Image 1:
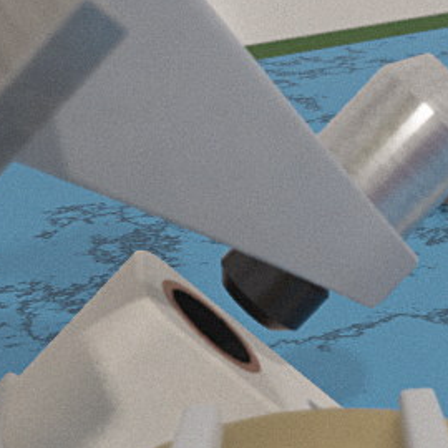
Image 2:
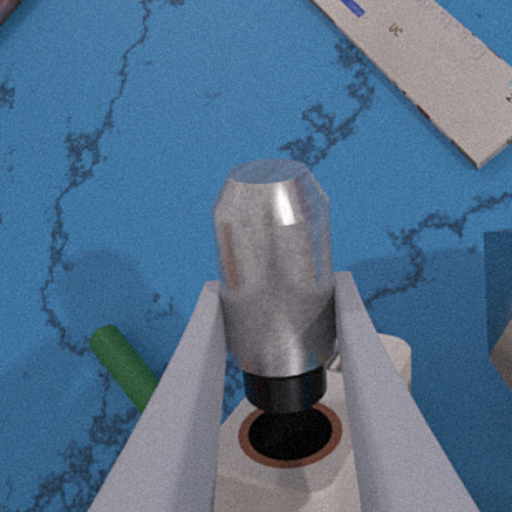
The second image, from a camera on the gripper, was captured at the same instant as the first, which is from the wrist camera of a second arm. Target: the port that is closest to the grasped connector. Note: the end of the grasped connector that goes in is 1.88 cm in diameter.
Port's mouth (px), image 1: [211, 326]
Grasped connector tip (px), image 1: [248, 305]
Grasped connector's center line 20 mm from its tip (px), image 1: [325, 225]
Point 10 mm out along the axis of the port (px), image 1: [250, 286]
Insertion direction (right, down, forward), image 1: [-0.69, 0.71, 0.13]
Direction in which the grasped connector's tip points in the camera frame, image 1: [-0.69, 0.71, 0.13]
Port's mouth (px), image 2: [290, 431]
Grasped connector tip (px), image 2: [286, 397]
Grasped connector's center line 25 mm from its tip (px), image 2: [278, 300]
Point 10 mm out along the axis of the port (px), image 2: [287, 394]
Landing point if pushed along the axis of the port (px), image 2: [288, 421]
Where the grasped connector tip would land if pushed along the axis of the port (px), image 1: [223, 332]
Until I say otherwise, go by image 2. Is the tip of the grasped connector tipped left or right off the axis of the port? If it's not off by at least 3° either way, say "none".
none
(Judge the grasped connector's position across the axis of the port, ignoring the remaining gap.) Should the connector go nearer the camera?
Yes
